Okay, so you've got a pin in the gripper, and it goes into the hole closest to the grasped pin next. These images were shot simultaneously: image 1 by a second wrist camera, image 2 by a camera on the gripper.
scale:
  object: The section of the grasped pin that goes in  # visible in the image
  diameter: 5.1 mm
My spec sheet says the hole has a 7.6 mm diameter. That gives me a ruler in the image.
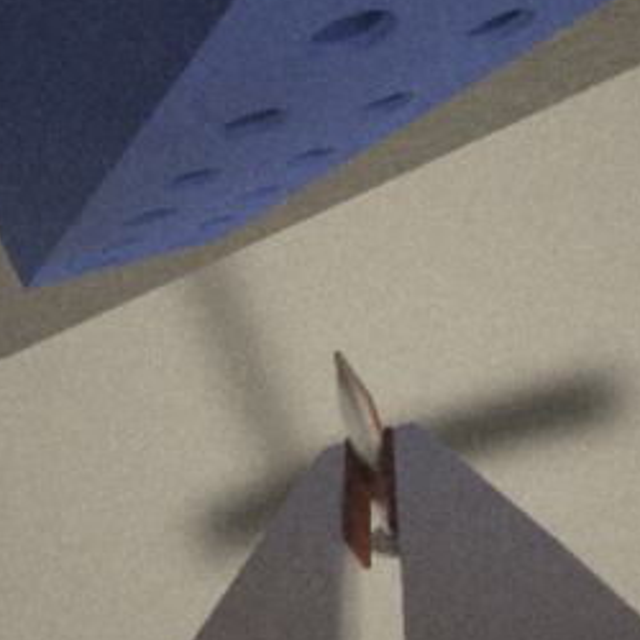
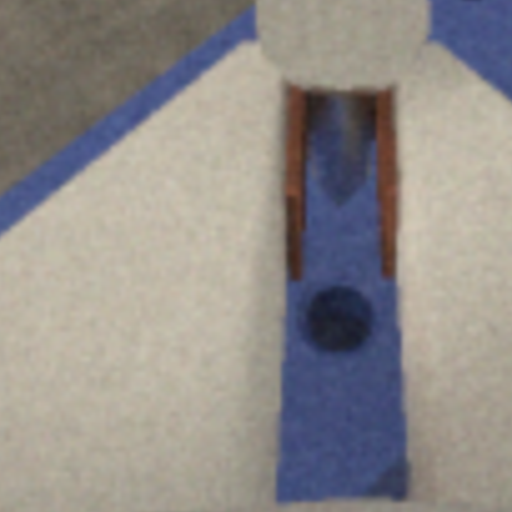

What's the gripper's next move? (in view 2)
It's lined up and straight, so push it straight in.
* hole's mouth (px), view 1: (253, 124)
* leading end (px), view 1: (336, 351)
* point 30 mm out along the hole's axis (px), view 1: (336, 349)
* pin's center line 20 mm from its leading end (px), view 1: (382, 479)
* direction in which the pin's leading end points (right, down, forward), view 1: [-0.31, -0.92, -0.25]
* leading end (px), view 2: (339, 203)
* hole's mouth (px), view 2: (340, 314)
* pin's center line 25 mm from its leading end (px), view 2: (342, 52)
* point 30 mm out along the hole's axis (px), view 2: (339, 203)
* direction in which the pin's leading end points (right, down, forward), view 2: [-0.06, 0.46, 0.89]
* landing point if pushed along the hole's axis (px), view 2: (340, 315)
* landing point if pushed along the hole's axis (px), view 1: (253, 124)

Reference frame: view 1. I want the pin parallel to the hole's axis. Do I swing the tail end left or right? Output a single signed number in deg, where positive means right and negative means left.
0
